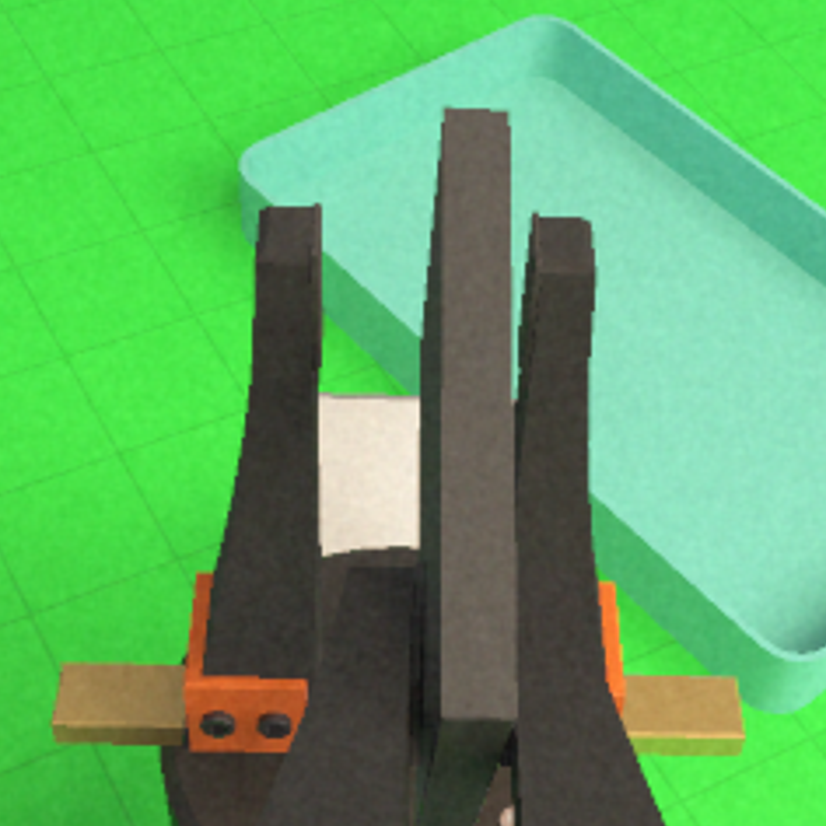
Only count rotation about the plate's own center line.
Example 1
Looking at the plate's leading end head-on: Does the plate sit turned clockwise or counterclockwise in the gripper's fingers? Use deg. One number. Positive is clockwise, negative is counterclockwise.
-4
